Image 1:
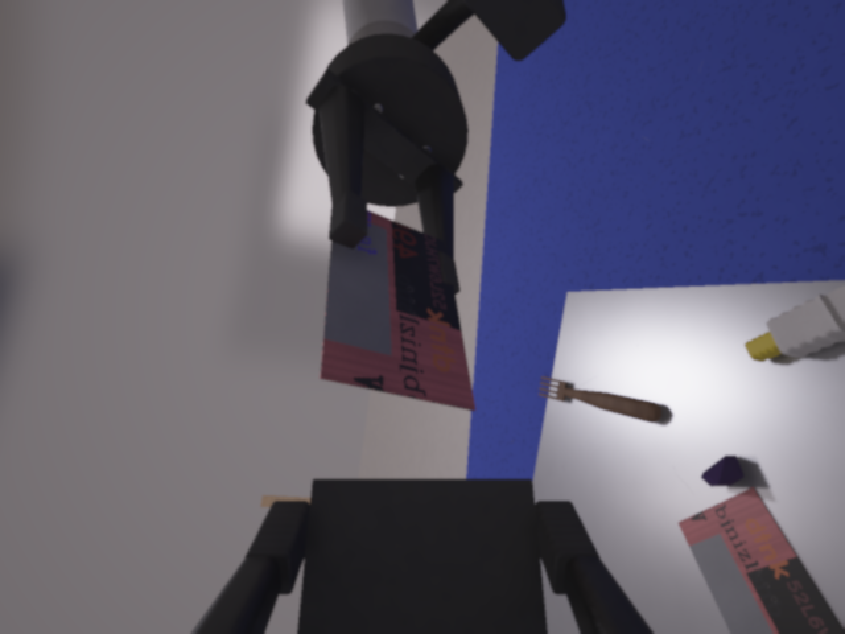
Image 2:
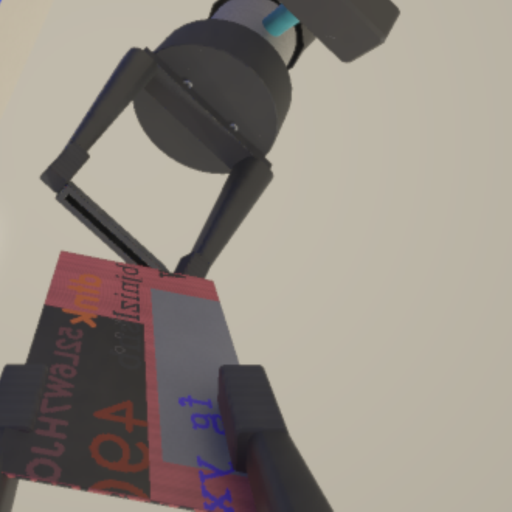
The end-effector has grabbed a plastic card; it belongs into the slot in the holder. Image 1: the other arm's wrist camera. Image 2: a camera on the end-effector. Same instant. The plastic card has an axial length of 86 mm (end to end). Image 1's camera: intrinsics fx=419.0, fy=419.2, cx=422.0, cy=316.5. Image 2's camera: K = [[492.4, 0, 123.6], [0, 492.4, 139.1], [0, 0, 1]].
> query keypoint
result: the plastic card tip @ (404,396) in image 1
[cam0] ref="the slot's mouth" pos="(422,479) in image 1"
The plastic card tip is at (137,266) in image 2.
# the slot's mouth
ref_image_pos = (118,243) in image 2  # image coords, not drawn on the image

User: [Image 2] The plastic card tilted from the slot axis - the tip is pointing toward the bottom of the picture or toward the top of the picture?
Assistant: Up
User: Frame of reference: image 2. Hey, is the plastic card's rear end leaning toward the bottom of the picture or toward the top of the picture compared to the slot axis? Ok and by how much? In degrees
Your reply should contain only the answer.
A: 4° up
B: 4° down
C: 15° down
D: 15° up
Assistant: C
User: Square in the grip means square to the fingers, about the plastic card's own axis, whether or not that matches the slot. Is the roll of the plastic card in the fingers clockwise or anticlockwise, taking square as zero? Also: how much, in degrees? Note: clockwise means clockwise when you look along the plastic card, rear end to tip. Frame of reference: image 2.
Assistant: Clockwise, 12°
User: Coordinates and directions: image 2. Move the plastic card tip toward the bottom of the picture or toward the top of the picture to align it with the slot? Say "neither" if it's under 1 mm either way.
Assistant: Up
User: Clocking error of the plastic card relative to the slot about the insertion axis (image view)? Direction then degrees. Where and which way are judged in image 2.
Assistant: CCW 31 deg
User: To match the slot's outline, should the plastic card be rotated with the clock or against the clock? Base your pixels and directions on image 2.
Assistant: with
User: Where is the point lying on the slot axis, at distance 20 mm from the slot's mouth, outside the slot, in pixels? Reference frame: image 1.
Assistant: (422,408)
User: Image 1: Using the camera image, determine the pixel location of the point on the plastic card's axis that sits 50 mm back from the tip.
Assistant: (397,280)
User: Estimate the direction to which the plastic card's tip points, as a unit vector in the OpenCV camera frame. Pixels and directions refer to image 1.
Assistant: [0.08, 0.77, -0.63]
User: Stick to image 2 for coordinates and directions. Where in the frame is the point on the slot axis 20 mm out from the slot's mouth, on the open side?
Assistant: (124,253)
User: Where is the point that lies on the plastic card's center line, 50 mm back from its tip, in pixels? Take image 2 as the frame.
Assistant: (139,363)
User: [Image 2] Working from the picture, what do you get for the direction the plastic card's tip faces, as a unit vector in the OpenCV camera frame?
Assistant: [0.02, -0.23, 0.97]
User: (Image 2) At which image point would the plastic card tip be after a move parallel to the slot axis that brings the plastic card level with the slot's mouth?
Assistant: (129,252)
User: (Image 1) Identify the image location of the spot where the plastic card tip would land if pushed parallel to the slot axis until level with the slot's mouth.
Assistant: (403,479)
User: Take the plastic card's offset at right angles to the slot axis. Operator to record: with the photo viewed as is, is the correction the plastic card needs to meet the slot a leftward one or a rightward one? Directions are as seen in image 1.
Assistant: Rightward
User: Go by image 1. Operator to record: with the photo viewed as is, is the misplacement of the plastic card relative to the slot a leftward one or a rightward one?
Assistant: Leftward
